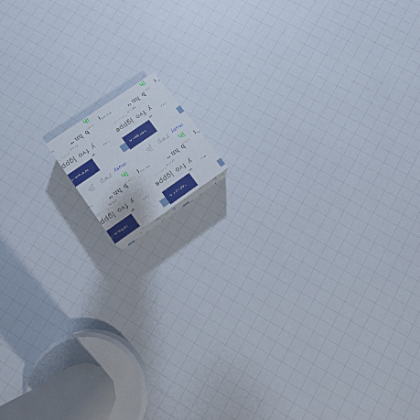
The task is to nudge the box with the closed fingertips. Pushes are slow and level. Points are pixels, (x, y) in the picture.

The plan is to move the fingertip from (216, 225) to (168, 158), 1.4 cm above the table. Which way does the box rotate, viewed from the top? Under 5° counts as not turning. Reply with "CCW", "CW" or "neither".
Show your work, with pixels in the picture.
In the picture, it goes mostly up.
The center of mass is at (138, 160).
The push's line passes right of the center of mass.
Pushing up, right of the center of mass, turns it counterclockwise.
Answer: CCW
